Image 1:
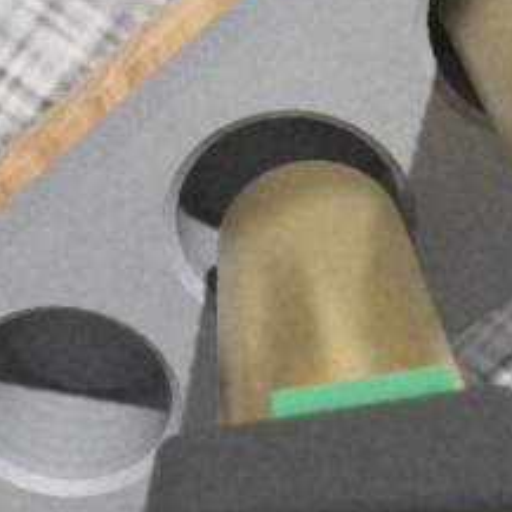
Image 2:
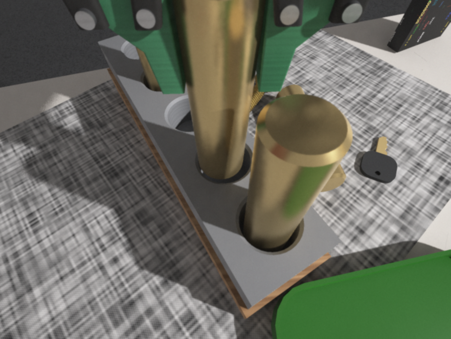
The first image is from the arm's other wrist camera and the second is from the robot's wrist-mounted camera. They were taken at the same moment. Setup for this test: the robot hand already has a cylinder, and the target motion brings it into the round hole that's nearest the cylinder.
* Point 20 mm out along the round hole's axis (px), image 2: [223, 136]
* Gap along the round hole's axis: 0.8 mm
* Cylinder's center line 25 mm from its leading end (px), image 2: [220, 134]
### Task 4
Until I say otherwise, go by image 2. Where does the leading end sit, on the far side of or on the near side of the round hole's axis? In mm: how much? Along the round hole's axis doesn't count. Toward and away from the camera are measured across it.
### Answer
2.2 mm to the near side
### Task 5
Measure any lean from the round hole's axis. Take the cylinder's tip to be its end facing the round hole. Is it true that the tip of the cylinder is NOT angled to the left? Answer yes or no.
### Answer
no
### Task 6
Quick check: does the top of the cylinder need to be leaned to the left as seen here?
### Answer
Yes.
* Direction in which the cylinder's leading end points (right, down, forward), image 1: [-0.06, -0.35, 0.93]
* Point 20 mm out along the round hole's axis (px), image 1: [292, 312]
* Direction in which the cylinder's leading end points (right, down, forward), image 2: [-0.01, 0.48, 0.88]
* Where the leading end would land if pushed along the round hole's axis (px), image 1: [309, 237]
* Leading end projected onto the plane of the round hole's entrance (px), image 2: [220, 162]
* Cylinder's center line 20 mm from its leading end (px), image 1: [325, 321]
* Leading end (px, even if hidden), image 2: [220, 161]
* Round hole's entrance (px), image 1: [289, 227]
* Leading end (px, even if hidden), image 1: [309, 240]
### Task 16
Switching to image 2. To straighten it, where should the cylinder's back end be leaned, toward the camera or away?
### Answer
It should be leaned away from the camera.
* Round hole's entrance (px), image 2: [224, 158]
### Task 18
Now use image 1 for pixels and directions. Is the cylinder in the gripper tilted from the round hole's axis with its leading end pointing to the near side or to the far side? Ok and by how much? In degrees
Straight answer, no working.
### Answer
2.2° to the far side
